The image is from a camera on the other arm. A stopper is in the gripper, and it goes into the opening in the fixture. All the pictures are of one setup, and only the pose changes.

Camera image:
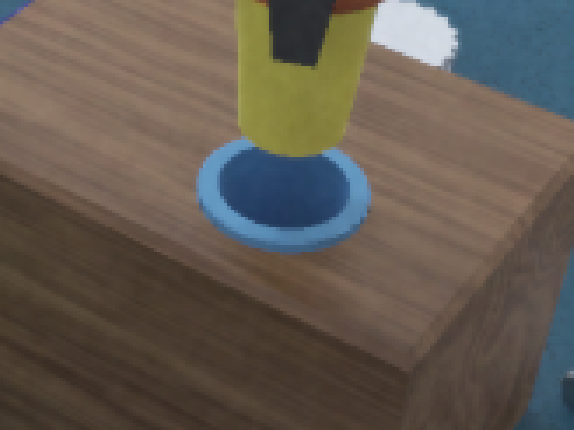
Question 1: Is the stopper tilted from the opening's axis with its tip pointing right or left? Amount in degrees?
0°
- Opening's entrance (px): [284, 185]
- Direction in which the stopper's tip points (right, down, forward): [-0.01, 0.74, 0.67]

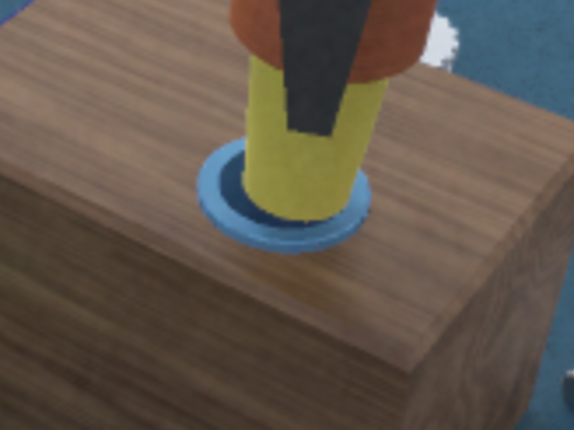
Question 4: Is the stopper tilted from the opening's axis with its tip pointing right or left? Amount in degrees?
3° left
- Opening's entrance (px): [284, 185]
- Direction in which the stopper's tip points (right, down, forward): [-0.07, 0.76, 0.65]

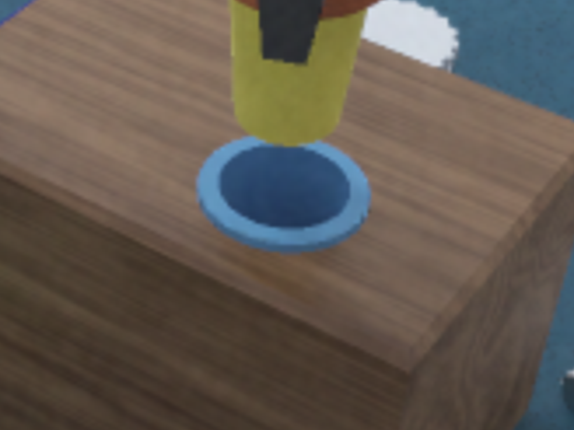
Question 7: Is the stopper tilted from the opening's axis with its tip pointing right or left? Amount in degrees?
0°
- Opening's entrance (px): [284, 185]
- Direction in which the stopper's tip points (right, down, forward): [0.01, 0.68, 0.73]

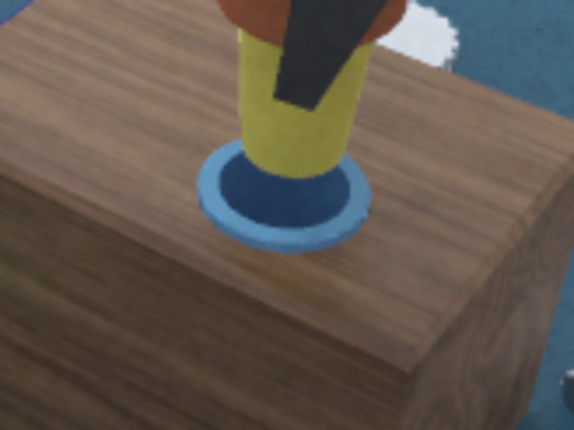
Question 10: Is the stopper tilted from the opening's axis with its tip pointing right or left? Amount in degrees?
0°
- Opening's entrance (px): [284, 185]
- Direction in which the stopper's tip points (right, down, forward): [0.00, 0.71, 0.71]

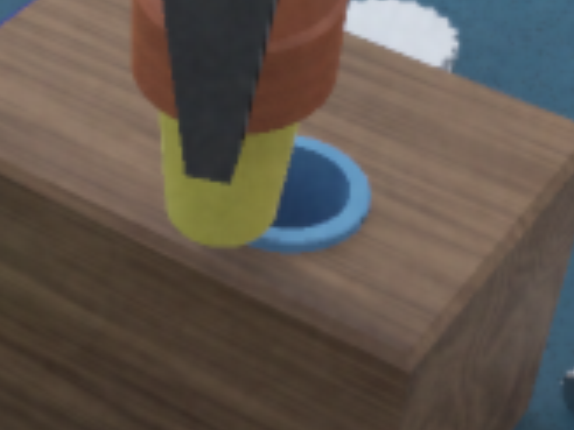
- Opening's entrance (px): [284, 185]
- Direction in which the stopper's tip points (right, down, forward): [0.00, 0.65, 0.76]

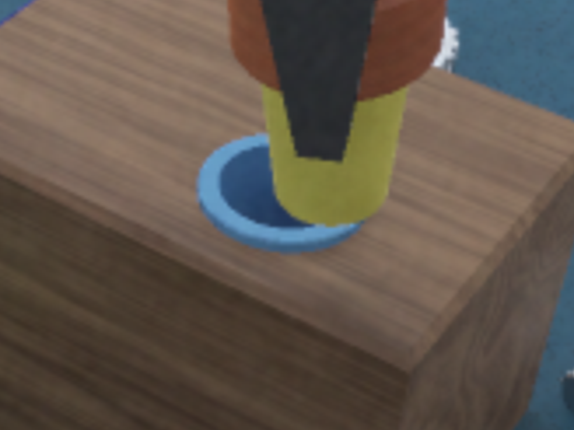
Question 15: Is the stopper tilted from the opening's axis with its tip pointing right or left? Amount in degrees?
5° right
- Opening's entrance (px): [284, 185]
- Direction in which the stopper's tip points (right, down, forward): [0.09, 0.67, 0.74]

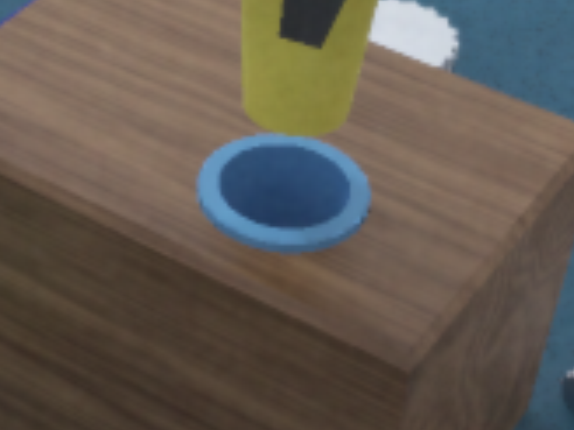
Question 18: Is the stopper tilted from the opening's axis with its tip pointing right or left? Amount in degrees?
0°
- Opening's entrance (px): [284, 185]
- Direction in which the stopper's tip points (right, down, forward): [-0.02, 0.75, 0.67]

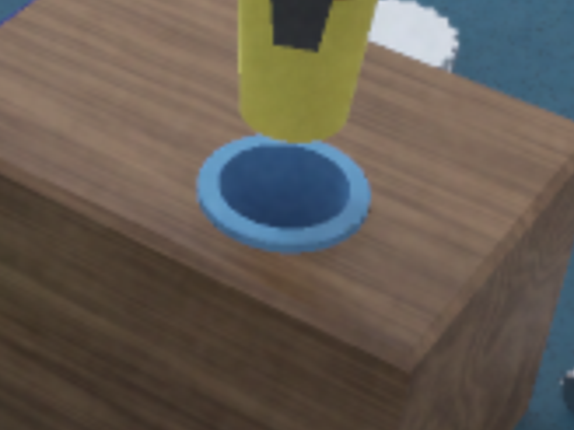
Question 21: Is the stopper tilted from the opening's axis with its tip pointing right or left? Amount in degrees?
0°
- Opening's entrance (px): [284, 185]
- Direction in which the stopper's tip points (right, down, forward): [-0.01, 0.74, 0.67]
